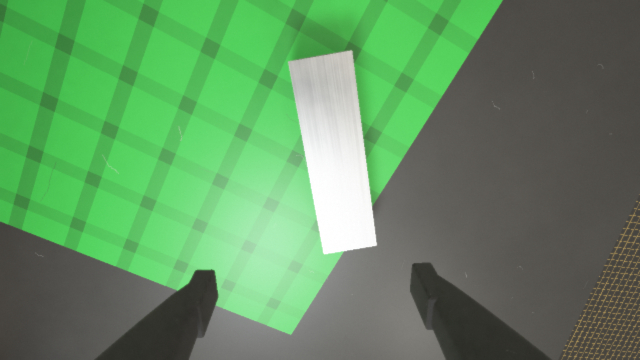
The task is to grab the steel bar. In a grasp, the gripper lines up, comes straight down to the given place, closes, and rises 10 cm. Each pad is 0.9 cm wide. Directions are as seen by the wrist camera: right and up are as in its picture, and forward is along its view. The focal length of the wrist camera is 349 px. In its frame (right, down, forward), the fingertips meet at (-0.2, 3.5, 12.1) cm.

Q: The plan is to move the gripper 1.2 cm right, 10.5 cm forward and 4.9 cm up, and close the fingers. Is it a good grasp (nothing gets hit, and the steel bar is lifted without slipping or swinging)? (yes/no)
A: yes

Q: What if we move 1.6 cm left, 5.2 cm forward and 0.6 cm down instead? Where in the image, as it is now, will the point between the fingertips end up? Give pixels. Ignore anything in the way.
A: (283, 261)

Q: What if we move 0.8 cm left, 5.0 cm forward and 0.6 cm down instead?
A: (299, 262)

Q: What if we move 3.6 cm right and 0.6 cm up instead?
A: (419, 263)

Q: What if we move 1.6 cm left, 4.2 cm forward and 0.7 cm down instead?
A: (282, 269)
